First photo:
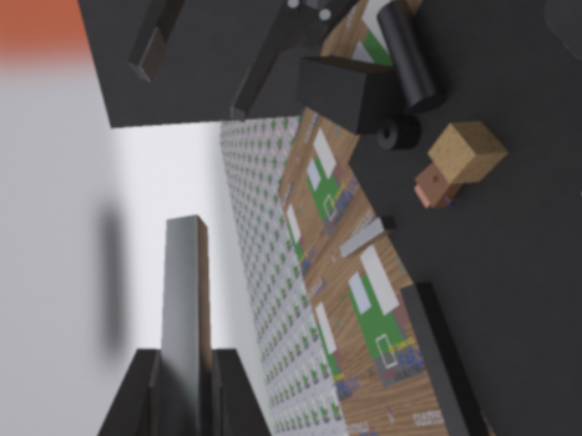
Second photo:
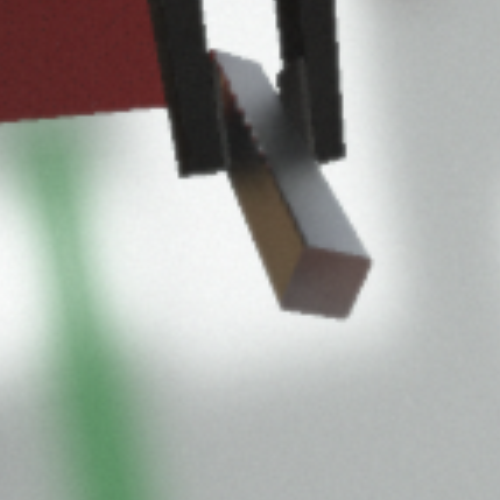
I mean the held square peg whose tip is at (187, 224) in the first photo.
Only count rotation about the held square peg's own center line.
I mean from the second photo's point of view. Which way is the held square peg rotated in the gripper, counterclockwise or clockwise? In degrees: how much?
clockwise, 21 deg
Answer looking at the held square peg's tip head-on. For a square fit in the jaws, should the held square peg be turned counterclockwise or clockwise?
counterclockwise
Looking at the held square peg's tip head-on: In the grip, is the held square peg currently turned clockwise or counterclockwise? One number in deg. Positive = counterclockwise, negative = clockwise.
-21
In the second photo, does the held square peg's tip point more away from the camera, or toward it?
toward
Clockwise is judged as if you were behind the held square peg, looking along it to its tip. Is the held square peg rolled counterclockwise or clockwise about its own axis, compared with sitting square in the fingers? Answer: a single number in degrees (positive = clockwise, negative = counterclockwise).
-21
